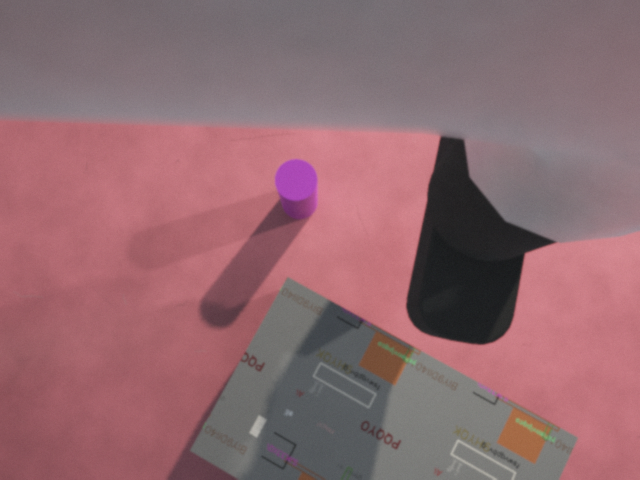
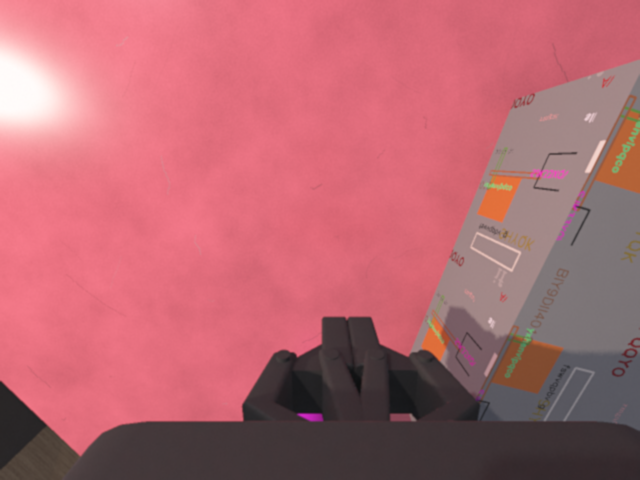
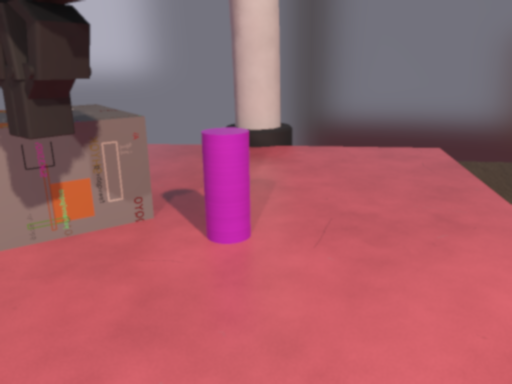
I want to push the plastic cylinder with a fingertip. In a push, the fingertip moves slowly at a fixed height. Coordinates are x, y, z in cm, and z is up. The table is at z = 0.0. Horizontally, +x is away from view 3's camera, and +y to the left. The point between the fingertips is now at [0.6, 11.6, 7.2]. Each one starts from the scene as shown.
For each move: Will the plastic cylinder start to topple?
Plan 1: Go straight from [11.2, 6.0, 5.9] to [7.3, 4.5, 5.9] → Yes
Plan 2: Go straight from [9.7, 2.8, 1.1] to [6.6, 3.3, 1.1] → No
